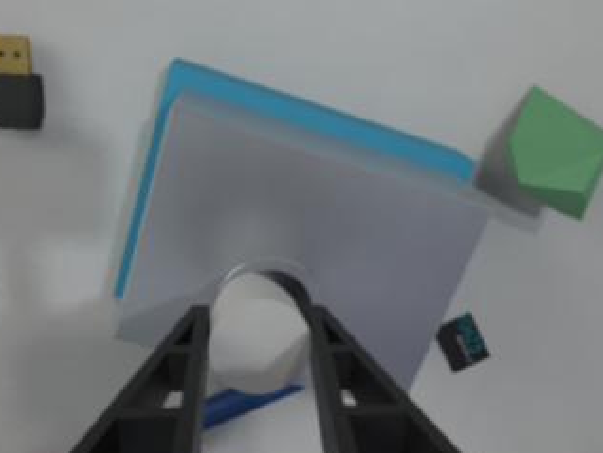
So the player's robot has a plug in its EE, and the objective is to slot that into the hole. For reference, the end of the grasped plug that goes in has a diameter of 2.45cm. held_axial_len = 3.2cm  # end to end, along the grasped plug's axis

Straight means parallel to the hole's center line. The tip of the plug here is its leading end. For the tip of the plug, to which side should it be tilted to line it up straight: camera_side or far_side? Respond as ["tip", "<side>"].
["tip", "camera_side"]
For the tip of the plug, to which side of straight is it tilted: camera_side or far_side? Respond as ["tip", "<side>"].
["tip", "far_side"]
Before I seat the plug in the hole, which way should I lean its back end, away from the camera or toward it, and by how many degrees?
Away from the camera, by 3.8 degrees.
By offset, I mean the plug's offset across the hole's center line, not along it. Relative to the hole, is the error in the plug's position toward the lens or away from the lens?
Toward the lens
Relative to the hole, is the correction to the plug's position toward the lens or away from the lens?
Away from the lens
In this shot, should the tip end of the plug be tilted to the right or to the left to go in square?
It should be tilted to the right.
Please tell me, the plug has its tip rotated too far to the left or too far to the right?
Too far to the left.
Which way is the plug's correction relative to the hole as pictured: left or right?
Right
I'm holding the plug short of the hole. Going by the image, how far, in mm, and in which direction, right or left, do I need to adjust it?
5.8 mm, right
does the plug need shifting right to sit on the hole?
yes
